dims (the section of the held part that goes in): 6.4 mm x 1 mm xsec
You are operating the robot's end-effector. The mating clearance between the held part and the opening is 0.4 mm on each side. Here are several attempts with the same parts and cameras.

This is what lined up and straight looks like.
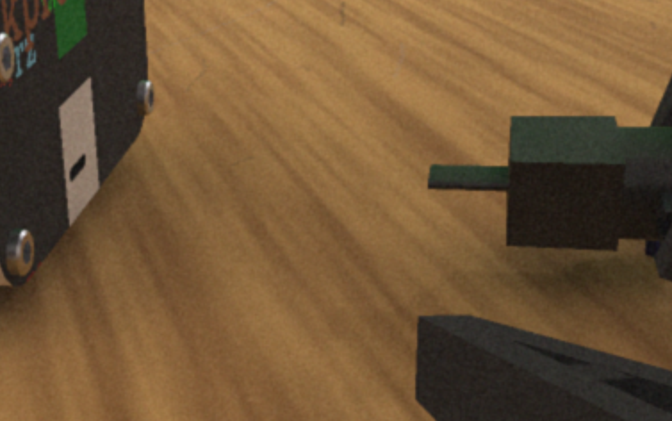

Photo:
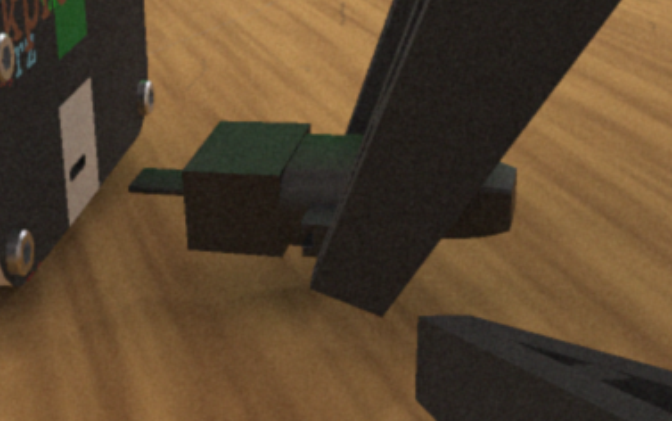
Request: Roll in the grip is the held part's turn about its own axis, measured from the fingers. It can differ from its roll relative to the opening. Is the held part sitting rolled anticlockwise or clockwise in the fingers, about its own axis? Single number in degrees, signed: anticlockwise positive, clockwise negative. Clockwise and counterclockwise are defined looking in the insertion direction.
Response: 0

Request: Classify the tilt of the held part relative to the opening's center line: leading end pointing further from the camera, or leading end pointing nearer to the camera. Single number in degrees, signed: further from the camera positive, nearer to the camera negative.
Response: 5

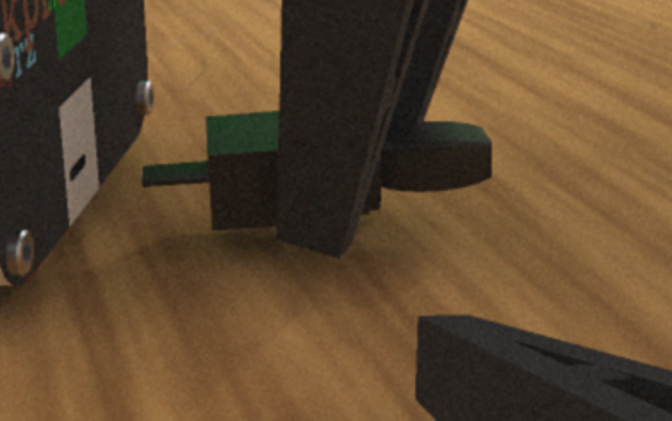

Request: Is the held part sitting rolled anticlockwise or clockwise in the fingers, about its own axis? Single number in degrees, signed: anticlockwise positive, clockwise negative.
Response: -1

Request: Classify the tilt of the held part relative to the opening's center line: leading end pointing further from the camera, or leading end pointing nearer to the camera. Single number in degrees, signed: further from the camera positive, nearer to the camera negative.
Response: -11

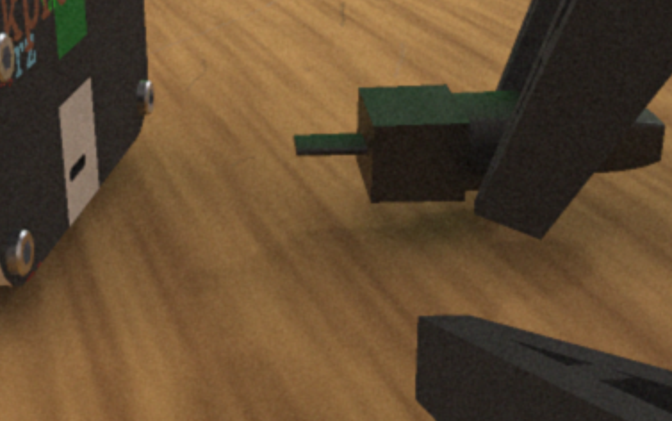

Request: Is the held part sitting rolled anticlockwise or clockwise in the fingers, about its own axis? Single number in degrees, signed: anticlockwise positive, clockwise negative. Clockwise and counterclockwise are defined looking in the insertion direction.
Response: 0

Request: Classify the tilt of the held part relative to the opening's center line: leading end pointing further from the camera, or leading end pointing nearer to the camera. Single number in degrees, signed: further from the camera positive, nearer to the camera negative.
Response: -12

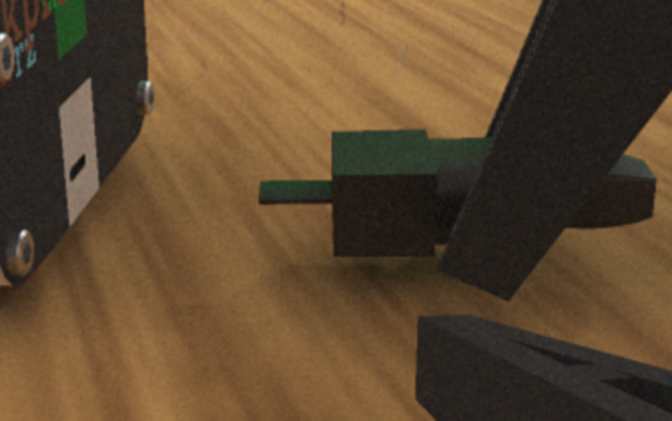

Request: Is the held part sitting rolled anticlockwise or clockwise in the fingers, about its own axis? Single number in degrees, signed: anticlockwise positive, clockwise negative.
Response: 0

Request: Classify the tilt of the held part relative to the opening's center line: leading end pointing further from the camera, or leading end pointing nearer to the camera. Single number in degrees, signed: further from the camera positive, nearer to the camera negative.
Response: -7
